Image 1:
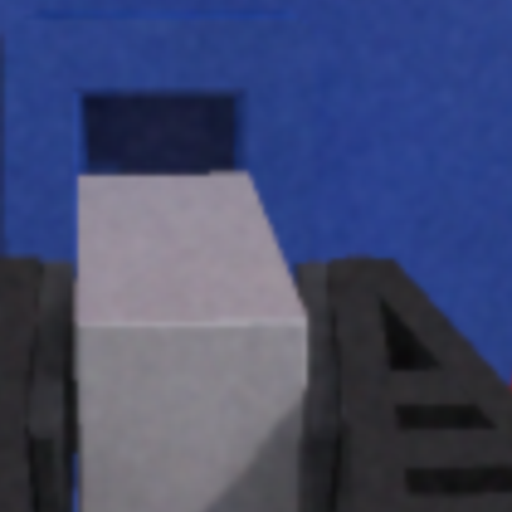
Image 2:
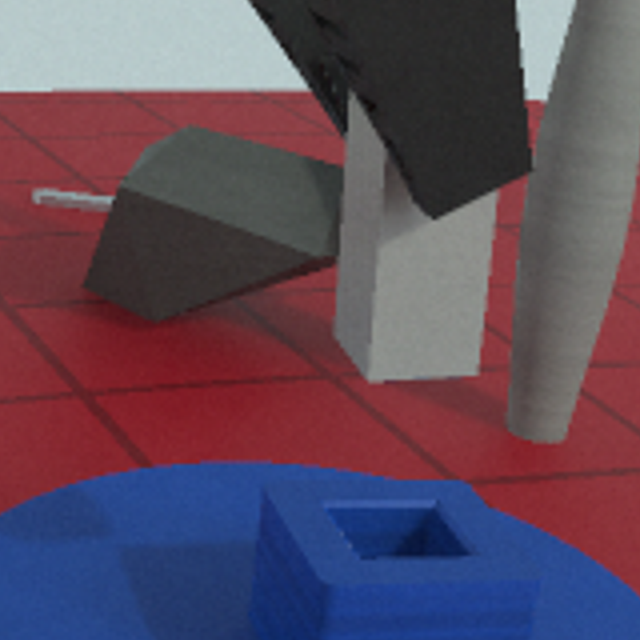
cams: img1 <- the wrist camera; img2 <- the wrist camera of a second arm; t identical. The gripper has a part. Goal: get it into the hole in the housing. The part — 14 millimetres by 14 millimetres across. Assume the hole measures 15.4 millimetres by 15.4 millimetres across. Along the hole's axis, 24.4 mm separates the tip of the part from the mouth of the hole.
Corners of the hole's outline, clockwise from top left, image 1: (80, 95), (238, 95), (237, 251), (81, 250)
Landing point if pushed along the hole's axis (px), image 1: (166, 206)
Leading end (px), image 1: (163, 255)
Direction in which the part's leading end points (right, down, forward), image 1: [-0.04, -0.12, 0.99]
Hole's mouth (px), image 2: (399, 528)
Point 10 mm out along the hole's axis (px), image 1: (157, 190)
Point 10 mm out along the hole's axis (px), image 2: (410, 458)
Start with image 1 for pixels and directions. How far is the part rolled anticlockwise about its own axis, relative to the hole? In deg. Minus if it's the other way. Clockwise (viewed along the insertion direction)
0.0
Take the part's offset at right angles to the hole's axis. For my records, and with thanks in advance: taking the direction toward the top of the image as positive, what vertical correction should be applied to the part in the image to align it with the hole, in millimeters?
+3.2 mm
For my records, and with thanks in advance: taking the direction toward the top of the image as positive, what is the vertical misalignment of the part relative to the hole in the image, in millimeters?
-3.2 mm
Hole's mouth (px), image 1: (159, 174)
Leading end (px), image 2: (404, 356)
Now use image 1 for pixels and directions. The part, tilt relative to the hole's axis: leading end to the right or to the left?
Left
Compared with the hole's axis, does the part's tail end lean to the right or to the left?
Right
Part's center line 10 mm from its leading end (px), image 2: (410, 282)
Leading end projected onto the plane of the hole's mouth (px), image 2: (378, 531)
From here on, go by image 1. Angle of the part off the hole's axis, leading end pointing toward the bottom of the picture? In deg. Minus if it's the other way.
-4.7
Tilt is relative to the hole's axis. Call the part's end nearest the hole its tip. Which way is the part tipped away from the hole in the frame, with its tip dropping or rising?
rising
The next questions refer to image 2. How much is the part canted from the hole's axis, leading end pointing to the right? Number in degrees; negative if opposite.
3.0
